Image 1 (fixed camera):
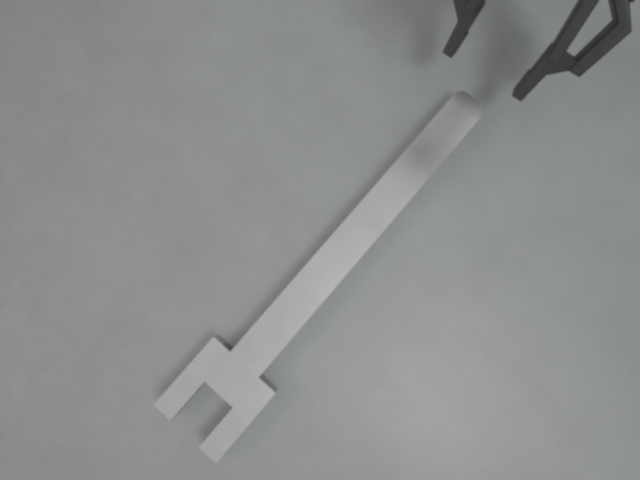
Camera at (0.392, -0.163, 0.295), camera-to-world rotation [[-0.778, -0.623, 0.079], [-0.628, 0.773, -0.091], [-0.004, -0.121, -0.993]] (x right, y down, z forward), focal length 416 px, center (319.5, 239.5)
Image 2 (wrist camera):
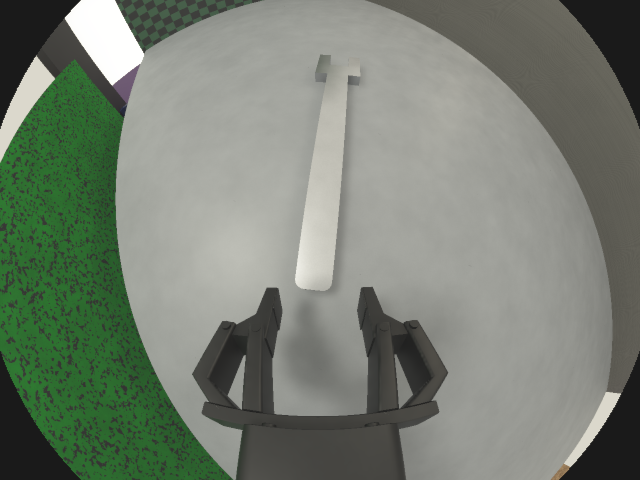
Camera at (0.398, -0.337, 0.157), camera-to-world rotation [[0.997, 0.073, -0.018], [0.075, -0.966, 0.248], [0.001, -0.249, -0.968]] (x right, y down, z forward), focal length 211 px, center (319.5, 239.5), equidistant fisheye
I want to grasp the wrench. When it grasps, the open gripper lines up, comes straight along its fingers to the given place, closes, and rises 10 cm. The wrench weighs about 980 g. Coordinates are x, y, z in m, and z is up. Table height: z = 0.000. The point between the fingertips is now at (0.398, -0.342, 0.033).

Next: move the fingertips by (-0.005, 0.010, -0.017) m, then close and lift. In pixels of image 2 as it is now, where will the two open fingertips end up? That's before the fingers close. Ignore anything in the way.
(279, 283) and (347, 283)

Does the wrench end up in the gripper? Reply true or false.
false

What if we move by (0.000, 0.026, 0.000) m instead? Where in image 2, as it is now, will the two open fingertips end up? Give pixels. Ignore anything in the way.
(284, 256) and (361, 255)

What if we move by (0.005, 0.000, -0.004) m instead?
(290, 300) and (365, 299)

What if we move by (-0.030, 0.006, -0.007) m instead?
(238, 284) and (308, 286)
